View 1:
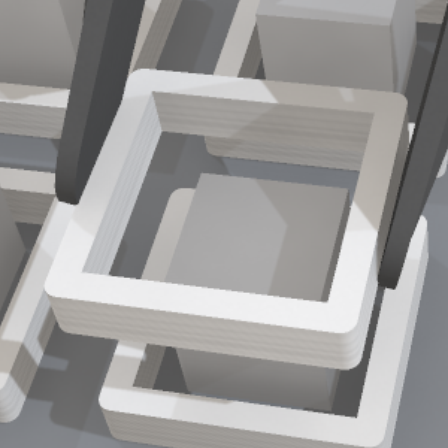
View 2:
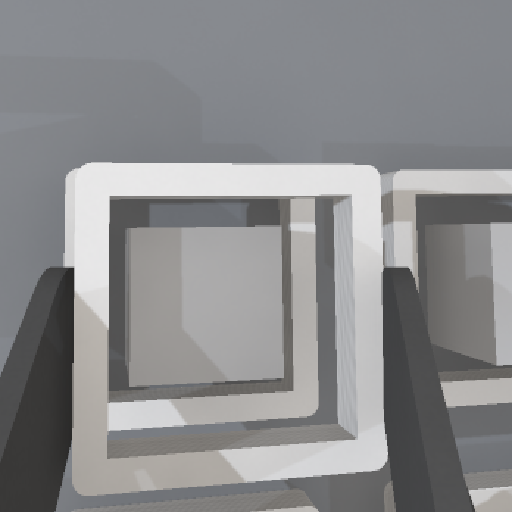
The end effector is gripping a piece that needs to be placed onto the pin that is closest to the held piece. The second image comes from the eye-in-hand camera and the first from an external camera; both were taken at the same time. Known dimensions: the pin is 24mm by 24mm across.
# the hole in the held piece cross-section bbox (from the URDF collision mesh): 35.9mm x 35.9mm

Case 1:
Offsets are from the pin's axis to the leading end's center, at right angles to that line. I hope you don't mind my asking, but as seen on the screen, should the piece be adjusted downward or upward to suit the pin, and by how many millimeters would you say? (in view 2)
Upward, 1 mm

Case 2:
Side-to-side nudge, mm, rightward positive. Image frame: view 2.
-3 mm

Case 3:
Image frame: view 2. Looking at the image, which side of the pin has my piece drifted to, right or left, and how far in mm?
Right, 3 mm

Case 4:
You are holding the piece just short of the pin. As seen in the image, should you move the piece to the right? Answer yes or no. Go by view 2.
No
